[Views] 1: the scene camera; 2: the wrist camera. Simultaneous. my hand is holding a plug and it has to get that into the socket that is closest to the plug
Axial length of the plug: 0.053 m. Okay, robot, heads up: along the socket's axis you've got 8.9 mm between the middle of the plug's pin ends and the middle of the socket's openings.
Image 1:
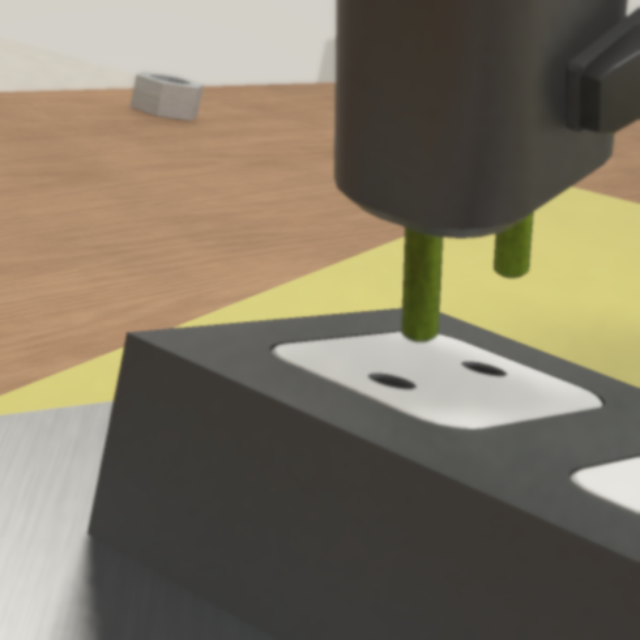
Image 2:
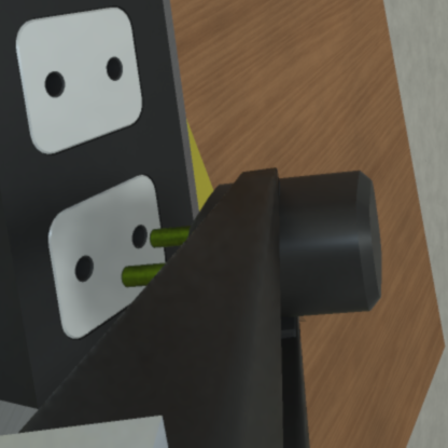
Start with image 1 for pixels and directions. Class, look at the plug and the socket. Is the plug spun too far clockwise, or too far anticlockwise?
anticlockwise
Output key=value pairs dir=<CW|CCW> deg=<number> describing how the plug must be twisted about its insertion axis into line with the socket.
dir=CW deg=3
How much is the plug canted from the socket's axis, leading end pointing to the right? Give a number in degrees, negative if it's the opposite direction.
9
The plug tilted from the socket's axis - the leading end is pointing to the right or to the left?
right
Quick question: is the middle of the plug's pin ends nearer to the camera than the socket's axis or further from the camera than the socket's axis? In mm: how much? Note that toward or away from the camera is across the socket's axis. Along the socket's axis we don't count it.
further, 1 mm
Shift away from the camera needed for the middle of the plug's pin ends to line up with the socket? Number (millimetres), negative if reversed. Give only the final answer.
-1
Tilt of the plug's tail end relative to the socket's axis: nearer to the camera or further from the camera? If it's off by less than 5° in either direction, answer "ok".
nearer
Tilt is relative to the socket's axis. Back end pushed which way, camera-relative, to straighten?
Away from the camera.
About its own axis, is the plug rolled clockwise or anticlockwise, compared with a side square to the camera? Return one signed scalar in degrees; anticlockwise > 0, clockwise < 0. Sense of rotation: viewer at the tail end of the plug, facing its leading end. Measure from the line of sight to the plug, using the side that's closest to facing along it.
-32
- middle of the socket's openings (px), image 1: (439, 374)
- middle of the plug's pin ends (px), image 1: (466, 303)
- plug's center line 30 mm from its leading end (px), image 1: (480, 63)
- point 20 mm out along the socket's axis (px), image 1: (480, 211)
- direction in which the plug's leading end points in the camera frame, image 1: [0.05, 0.84, 0.53]
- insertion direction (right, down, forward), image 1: [-0.19, 0.94, 0.29]
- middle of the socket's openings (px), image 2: (113, 251)
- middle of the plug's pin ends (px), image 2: (138, 256)
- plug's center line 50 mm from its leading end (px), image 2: (361, 237)
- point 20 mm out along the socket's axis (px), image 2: (183, 258)
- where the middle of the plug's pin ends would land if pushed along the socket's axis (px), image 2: (108, 253)
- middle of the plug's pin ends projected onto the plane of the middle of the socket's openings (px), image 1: (448, 374)
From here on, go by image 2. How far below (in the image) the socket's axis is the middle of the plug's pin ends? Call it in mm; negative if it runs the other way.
1
